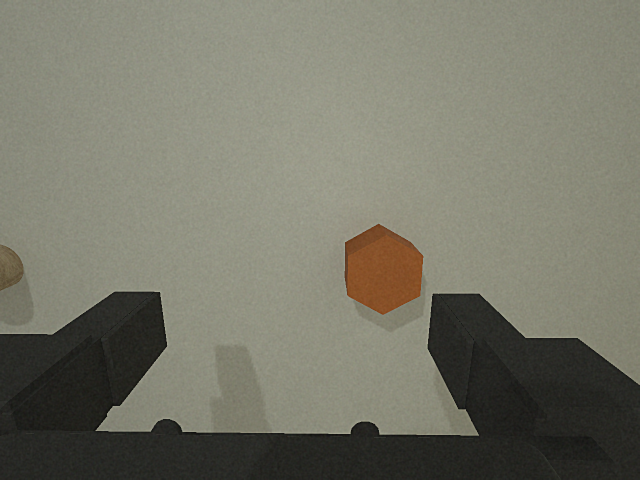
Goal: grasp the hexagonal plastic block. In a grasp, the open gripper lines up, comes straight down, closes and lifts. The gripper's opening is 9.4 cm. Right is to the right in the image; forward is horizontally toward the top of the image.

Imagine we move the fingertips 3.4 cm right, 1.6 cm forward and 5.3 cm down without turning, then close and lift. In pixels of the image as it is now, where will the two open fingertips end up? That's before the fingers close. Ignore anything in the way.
(278, 237) and (470, 238)

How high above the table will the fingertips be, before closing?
0.6 cm

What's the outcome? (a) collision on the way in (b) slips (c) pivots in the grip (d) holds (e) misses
d
